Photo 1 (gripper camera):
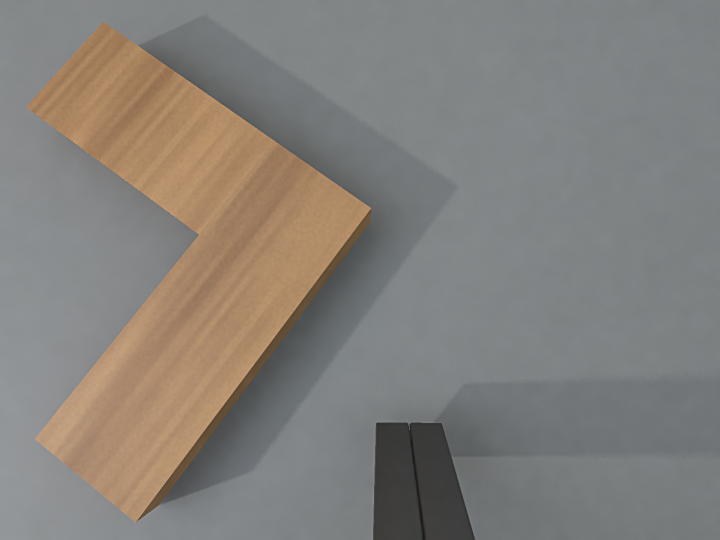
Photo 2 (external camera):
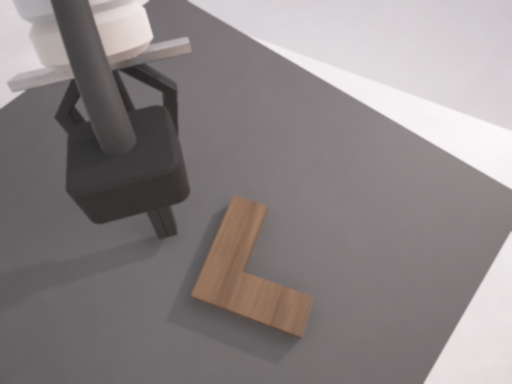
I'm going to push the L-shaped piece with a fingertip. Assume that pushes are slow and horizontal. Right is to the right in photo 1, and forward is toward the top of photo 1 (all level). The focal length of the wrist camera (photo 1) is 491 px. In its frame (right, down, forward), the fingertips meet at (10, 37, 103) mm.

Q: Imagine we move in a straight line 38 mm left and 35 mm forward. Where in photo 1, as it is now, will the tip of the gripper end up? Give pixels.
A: (234, 282)

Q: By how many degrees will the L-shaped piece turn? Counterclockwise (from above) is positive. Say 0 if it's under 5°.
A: 0

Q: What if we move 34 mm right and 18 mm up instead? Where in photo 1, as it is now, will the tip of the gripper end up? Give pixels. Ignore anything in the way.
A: (611, 466)

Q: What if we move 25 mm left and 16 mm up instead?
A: (278, 463)

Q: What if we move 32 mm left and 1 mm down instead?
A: (257, 447)

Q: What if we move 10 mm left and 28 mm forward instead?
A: (360, 314)
